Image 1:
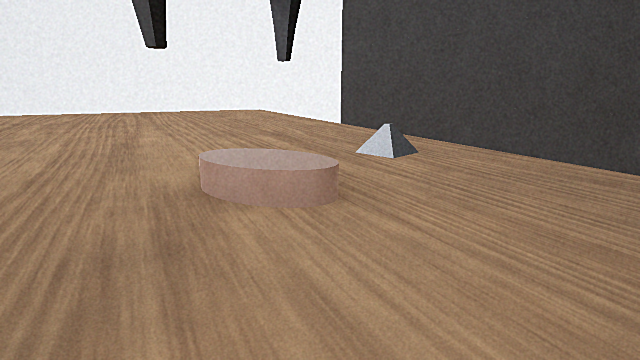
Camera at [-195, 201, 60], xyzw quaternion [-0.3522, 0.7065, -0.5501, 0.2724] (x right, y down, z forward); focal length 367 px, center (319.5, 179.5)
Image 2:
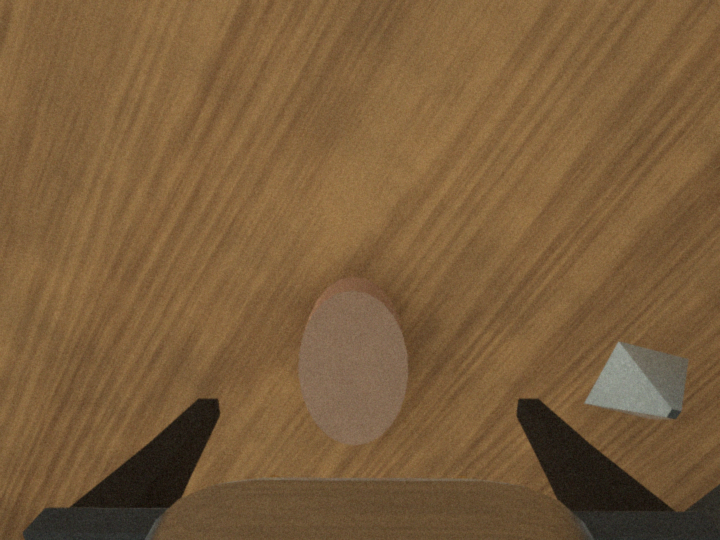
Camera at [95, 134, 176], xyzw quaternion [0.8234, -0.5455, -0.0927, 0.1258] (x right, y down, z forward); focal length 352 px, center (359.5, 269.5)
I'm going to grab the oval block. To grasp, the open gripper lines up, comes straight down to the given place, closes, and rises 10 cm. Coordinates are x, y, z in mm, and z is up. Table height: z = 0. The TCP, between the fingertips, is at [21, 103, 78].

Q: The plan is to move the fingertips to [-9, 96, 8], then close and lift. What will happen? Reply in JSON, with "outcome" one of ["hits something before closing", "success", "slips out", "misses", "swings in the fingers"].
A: {"outcome": "success"}

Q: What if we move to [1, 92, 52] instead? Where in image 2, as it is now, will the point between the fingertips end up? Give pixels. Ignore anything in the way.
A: [371, 409]

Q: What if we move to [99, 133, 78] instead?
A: [377, 142]
